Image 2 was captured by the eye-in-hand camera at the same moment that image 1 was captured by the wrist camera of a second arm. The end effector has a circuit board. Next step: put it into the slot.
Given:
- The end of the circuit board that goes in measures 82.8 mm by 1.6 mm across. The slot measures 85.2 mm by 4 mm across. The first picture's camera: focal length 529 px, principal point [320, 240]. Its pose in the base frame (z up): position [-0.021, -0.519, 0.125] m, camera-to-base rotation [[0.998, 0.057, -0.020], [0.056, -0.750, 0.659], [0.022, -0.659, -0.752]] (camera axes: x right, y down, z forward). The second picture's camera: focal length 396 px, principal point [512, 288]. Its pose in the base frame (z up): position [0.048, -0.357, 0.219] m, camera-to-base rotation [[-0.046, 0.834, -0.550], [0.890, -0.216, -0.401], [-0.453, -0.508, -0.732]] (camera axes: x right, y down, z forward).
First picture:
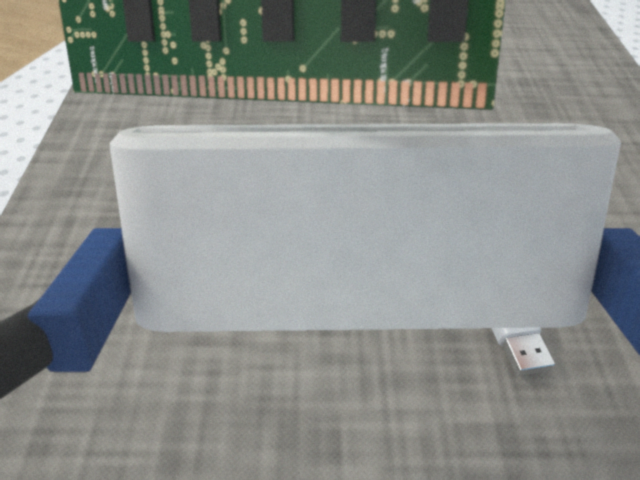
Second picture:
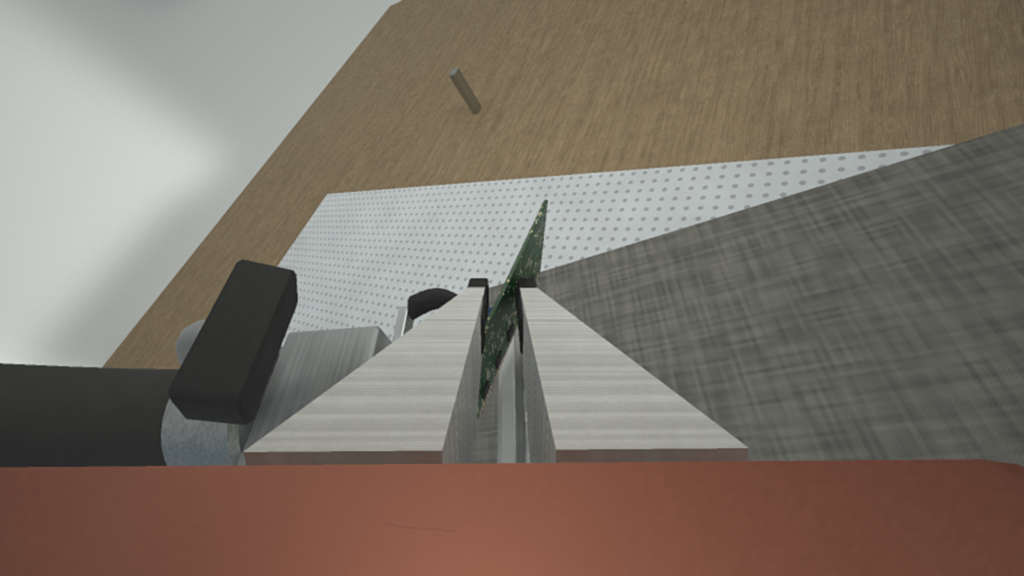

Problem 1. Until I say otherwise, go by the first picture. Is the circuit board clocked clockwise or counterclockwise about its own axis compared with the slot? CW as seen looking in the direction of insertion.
Clockwise

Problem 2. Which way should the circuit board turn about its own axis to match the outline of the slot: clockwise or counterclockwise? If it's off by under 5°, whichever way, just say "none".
Counterclockwise

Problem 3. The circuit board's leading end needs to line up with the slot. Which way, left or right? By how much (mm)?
19 mm right

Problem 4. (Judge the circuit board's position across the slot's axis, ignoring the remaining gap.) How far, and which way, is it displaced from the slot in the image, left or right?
19 mm left

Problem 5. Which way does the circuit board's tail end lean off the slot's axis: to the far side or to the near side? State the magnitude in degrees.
0.3° to the near side

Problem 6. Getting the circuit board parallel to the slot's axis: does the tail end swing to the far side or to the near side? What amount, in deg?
0.3° to the far side

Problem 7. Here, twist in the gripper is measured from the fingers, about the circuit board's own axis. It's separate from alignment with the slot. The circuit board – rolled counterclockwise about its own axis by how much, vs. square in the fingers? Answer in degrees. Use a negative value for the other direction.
-21.1

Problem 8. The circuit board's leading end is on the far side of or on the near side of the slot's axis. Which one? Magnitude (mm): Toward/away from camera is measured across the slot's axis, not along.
3 mm to the near side

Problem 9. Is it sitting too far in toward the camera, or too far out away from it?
Too far in toward the camera
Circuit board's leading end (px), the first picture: [256, 99]
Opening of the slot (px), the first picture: [360, 129]
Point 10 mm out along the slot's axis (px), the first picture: [361, 74]
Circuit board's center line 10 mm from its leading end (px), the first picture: [253, 41]
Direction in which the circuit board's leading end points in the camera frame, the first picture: [0.00, 0.93, 0.36]
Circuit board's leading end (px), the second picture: [511, 336]
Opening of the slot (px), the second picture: [519, 380]
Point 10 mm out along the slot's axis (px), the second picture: [519, 371]
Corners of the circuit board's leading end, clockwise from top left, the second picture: [536, 274], [539, 275], [480, 415], [476, 413]
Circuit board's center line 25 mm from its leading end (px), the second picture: [512, 307]
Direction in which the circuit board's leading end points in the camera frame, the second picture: [-0.01, 0.59, 0.81]
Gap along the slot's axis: 6 mm
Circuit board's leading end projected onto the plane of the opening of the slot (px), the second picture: [511, 342]
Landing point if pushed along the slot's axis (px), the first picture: [257, 132]
